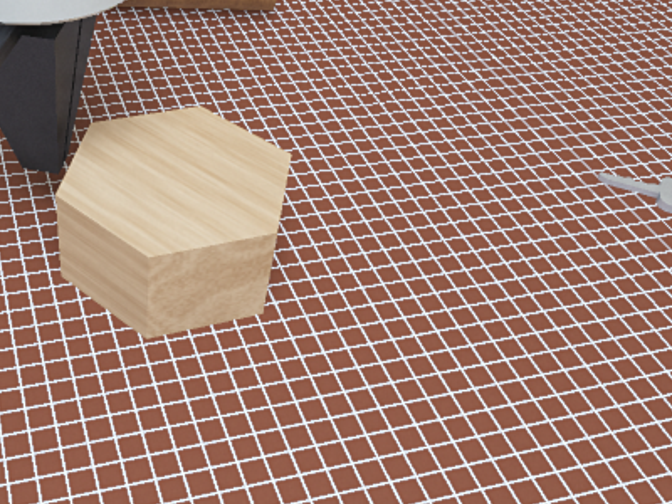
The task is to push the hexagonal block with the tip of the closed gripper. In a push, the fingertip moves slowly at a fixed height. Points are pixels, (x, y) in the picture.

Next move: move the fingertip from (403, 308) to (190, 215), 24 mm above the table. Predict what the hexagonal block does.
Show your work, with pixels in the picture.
In the picture, it goes mostly left.
The center of mass is at (174, 216). Projected to the push's height, it's at (175, 208).
The push's line passes through the center of mass.
Pushing left, through the center of mass, slides it with almost no turn.
Answer: It slides along with almost no turn.
